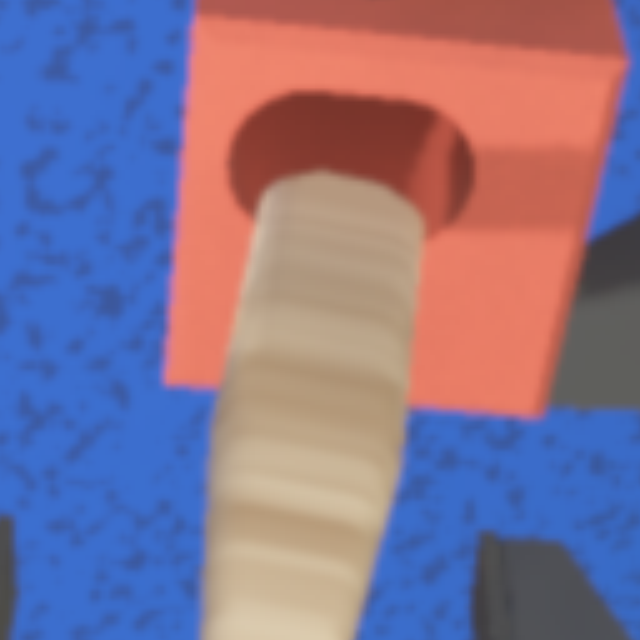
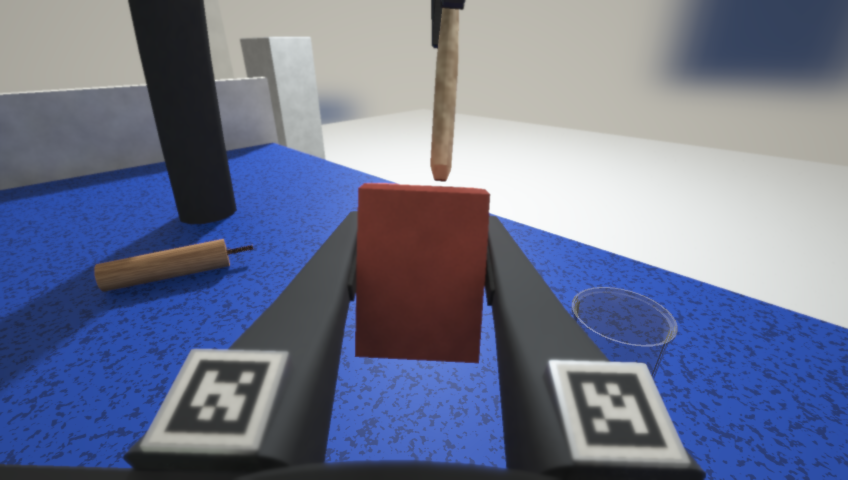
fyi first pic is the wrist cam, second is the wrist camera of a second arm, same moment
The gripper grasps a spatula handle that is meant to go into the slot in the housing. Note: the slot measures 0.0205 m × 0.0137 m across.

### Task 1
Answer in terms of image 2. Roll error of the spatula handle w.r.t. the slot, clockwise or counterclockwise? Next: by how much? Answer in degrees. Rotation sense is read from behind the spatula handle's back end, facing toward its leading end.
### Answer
4° clockwise
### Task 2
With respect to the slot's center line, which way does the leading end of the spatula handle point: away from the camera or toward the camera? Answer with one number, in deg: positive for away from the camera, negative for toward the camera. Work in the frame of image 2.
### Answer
-6
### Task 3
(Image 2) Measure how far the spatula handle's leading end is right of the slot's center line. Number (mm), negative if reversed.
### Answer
-2
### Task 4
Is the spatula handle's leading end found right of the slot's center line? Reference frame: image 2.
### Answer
no
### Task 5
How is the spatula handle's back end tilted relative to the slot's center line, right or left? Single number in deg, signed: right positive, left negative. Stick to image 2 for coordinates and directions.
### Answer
1
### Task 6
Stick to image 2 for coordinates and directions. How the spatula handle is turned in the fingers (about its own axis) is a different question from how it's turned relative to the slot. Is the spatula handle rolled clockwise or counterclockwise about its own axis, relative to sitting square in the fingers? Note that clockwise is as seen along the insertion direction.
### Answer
clockwise
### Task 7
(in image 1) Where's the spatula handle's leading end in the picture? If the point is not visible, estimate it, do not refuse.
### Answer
[345, 199]
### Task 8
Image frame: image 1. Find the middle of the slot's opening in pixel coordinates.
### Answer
[350, 171]
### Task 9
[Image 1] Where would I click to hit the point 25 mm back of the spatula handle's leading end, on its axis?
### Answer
[319, 363]
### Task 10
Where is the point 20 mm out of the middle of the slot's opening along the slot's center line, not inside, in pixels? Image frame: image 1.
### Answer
[356, 303]
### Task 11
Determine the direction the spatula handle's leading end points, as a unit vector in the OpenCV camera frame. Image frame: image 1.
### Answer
[0.11, -0.66, 0.75]
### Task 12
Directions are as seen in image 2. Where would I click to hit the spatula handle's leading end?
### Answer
[440, 180]
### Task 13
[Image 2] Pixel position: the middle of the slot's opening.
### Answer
[445, 186]
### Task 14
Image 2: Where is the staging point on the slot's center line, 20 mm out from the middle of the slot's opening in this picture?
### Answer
[448, 120]
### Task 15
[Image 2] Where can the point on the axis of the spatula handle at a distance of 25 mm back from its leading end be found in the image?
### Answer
[445, 99]
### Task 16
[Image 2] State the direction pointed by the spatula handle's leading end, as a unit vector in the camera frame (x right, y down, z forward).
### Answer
[-0.06, 1.00, 0.05]
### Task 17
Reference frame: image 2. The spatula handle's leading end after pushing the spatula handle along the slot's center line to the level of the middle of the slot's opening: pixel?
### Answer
[439, 185]
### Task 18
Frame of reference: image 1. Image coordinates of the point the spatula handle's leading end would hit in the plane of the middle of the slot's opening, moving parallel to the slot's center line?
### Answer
[345, 189]
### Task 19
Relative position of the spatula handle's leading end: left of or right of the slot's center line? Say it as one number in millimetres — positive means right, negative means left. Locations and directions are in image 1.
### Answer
-1
